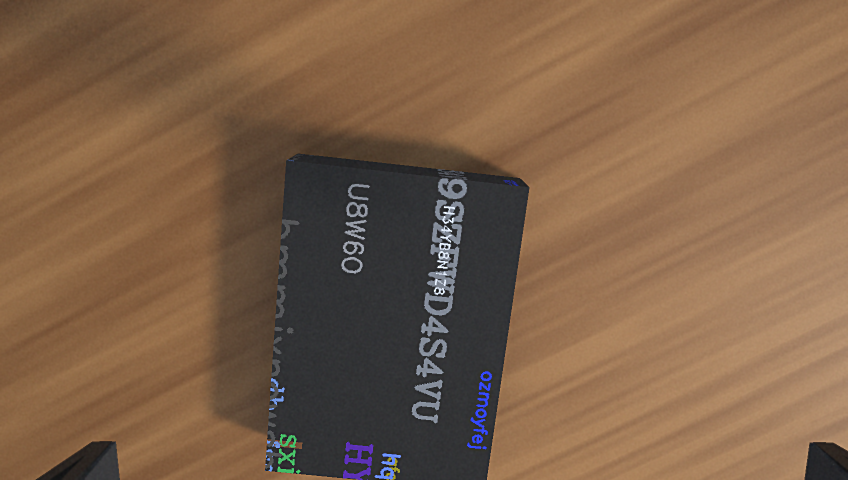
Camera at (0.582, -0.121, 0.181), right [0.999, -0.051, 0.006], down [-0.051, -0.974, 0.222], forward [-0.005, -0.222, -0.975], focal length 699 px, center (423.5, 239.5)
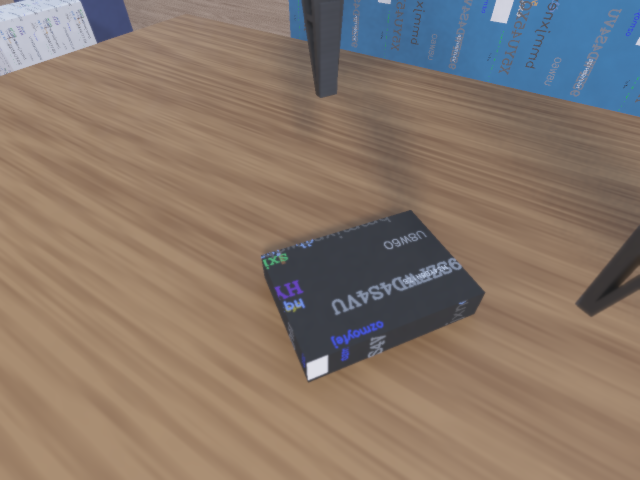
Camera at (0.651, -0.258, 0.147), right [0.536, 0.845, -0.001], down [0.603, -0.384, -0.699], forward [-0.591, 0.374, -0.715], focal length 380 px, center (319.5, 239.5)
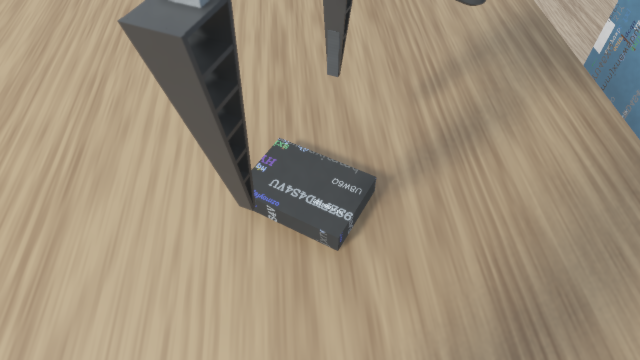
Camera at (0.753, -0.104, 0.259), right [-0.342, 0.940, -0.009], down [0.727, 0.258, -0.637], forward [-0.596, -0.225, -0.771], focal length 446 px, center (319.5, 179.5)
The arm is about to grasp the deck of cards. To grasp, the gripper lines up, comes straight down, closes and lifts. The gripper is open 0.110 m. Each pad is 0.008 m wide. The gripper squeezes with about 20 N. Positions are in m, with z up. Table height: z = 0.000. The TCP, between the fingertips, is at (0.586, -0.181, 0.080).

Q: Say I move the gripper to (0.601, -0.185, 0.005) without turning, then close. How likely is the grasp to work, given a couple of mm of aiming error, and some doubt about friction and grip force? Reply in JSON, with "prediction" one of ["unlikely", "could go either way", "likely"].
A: {"prediction": "unlikely"}

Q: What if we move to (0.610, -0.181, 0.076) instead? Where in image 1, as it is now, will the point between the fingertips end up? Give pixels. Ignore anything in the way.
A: (610, 441)

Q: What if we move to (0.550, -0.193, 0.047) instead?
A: (289, 438)

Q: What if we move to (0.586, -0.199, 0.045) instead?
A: (456, 448)

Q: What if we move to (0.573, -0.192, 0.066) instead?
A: (394, 476)

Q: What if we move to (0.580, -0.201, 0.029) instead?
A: (432, 423)
